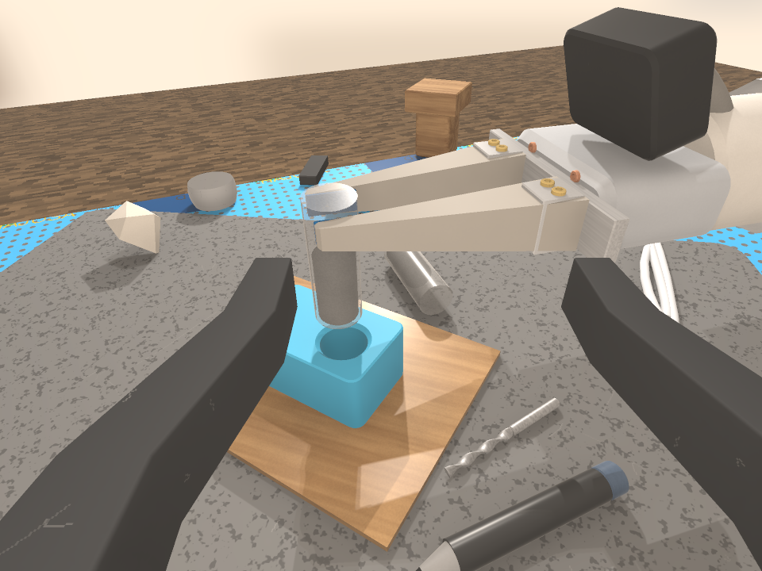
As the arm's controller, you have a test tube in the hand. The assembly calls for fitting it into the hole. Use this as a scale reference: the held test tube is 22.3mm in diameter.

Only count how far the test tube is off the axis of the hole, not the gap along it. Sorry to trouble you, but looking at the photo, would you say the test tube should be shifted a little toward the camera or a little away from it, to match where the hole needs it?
toward
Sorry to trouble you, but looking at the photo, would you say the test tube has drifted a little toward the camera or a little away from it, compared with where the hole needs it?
away
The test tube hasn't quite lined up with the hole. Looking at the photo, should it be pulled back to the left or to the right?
It should be pulled back to the right.
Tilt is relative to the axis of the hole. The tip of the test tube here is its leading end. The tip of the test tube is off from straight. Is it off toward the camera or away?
away
